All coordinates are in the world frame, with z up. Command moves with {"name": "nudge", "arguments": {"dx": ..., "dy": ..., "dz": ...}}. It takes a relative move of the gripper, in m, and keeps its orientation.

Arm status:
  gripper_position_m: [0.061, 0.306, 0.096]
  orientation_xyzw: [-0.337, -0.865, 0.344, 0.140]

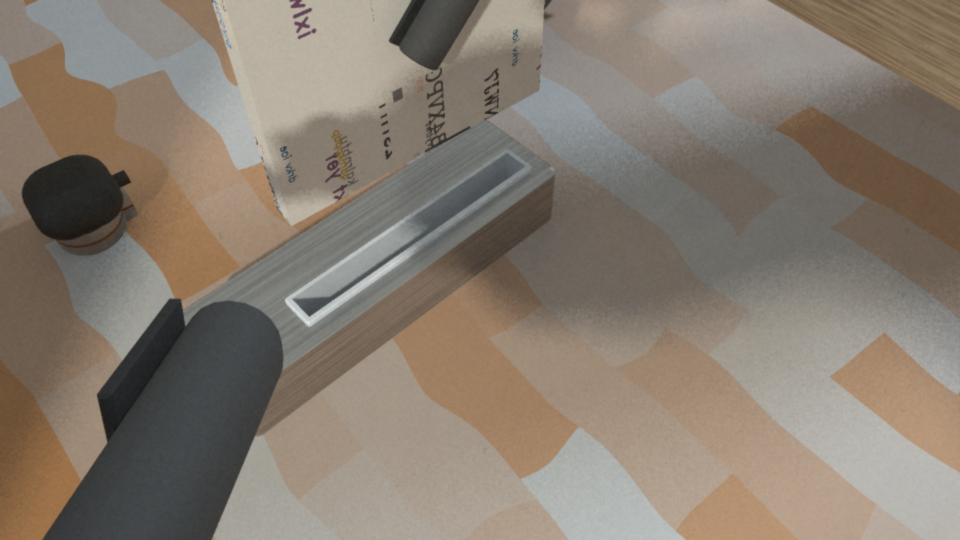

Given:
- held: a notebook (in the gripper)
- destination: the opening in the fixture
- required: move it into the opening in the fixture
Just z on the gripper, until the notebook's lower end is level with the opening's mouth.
{"name": "nudge", "arguments": {"dx": 0.000, "dy": 0.000, "dz": -0.029}}

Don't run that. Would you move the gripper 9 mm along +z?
{"name": "nudge", "arguments": {"dx": 0.000, "dy": 0.000, "dz": 0.009}}

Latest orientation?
[-0.337, -0.865, 0.344, 0.140]
